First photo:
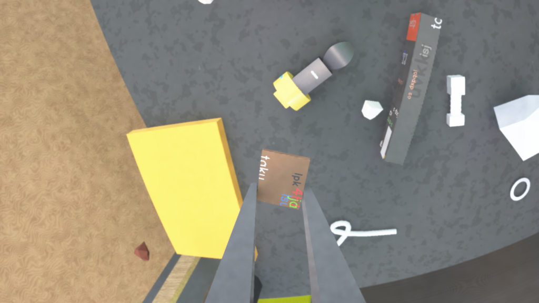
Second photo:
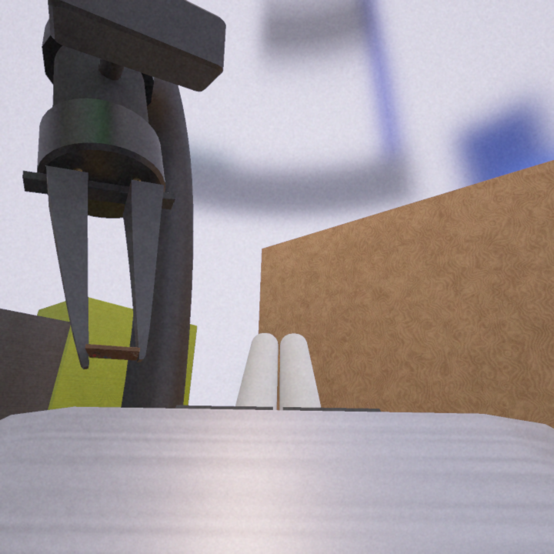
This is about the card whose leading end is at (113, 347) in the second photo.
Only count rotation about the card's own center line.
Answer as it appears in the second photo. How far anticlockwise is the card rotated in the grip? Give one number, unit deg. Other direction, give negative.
-12

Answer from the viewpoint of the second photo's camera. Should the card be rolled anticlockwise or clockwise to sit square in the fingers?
Anticlockwise

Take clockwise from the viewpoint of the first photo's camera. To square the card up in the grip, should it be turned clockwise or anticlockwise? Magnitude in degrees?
12° anticlockwise

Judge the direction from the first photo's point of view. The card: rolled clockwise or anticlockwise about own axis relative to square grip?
Clockwise
